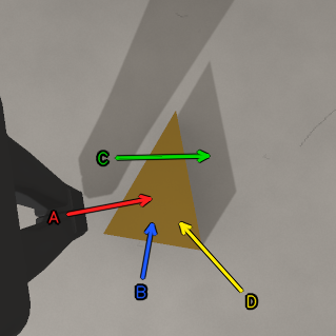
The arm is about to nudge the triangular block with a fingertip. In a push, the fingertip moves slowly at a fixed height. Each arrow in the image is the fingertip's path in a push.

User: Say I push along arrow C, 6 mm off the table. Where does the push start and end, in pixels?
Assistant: From [117, 157] to [207, 155]

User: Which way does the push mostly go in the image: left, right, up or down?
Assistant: right

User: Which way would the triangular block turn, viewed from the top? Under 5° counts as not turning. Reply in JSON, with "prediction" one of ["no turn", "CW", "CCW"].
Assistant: {"prediction": "CW"}
